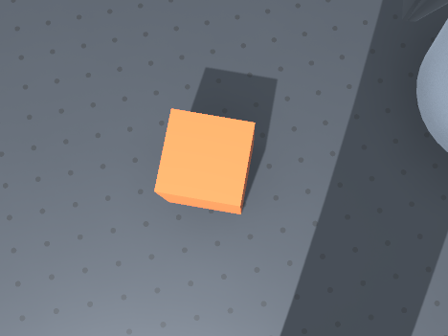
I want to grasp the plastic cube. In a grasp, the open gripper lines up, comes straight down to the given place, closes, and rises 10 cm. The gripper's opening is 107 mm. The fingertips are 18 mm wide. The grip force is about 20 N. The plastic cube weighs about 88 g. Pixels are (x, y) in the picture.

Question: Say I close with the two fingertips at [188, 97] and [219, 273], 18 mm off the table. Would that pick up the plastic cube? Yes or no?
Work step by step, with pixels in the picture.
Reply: Way in: clear.
The fingers overlap it by 28 mm from their tips.
Width at the pads: 50 mm
Once gripped, the pads press on it about 10° from head-on.
Weight: about 88 g
Center of mass: [208, 165], 6 mm horizontally from the middle of where it's gripped
The pads can hold that.
Answer: Yes
